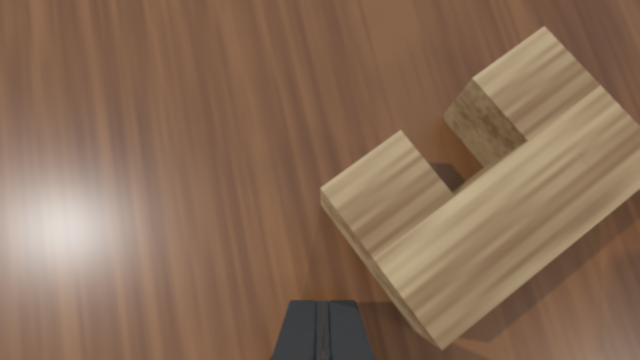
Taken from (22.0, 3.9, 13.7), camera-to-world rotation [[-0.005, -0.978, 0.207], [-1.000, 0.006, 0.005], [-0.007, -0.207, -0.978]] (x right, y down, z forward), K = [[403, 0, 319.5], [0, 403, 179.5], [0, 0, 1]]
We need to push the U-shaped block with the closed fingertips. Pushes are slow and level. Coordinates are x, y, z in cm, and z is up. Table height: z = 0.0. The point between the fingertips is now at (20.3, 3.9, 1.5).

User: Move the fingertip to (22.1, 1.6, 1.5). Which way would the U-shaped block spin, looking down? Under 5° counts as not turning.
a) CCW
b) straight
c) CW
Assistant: b

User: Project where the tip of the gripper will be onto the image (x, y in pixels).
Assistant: (400, 260)

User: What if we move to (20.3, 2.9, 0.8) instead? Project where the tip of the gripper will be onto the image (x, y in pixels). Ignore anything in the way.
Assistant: (356, 320)

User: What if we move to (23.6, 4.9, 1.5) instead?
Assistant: (290, 211)
